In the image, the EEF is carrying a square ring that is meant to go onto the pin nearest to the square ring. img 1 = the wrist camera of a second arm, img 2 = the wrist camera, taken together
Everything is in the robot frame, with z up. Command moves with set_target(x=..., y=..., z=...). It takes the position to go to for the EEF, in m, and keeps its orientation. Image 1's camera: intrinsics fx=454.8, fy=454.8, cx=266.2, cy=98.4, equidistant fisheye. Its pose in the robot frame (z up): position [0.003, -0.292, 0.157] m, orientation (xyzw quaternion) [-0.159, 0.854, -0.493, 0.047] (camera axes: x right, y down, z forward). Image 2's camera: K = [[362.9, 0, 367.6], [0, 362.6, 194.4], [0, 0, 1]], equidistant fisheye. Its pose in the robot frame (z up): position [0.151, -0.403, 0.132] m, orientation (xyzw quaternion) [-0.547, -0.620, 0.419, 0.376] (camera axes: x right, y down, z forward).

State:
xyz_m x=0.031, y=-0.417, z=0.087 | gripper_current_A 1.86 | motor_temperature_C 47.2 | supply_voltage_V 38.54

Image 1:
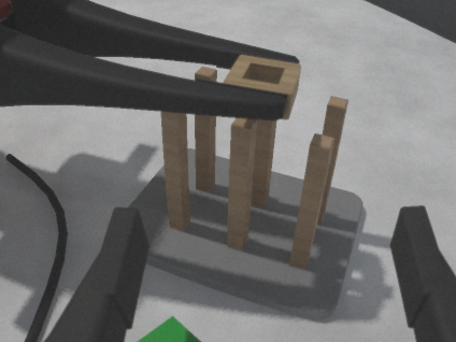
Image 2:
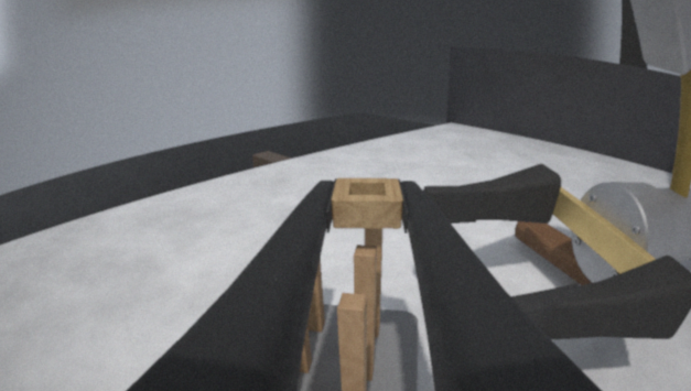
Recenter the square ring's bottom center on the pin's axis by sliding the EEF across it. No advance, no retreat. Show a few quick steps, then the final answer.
Now at x=0.031, y=-0.417, z=0.087
Move by x=0.006, y=0.000, z=0.000
x: 0.031 + 0.006 = 0.037
y: -0.417 + 0.000 = -0.417
z: 0.087 + 0.000 = 0.087
Answer: set_target(x=0.037, y=-0.417, z=0.087)
